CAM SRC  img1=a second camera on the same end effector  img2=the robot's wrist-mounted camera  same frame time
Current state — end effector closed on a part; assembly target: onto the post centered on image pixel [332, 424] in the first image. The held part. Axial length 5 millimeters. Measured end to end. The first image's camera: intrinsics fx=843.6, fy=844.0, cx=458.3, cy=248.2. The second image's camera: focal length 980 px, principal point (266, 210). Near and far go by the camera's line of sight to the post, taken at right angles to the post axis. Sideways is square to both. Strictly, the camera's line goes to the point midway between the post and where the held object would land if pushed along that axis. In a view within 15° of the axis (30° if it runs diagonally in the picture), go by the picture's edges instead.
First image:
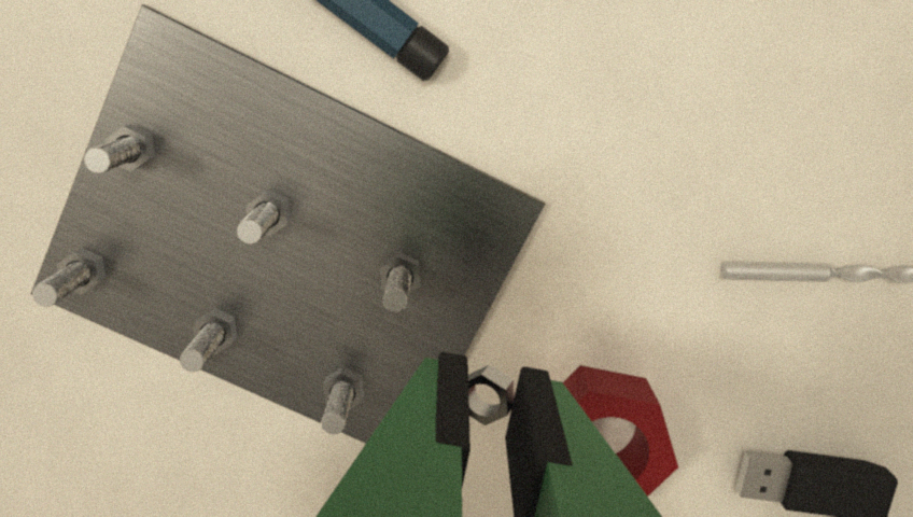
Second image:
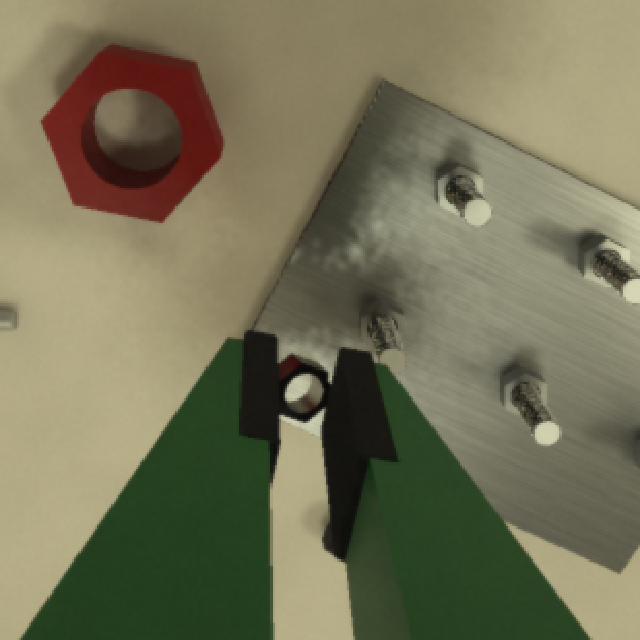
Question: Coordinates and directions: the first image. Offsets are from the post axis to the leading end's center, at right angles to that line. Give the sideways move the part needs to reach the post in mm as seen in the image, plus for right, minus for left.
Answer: -33.4 mm
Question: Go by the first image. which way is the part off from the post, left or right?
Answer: right
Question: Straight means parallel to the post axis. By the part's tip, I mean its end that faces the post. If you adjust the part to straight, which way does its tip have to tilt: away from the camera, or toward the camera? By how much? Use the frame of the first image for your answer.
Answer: Away from the camera, 6 degrees
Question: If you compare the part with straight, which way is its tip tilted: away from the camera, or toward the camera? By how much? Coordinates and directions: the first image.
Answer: Toward the camera, 6 degrees
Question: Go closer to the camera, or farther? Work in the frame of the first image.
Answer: Farther.
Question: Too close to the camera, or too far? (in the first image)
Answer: Too close.
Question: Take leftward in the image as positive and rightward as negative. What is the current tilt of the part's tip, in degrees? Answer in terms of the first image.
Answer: -20°
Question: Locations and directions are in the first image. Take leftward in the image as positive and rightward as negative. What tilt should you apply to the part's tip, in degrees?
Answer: 20°
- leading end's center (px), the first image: (491, 389)
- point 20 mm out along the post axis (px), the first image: (319, 465)
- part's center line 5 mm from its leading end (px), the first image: (483, 400)
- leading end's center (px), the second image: (292, 382)
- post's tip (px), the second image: (477, 212)
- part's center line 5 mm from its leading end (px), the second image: (303, 393)
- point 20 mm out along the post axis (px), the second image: (501, 241)
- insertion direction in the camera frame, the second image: [0.00, -0.26, 0.97]
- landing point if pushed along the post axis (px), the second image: (289, 320)
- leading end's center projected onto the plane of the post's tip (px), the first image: (486, 336)
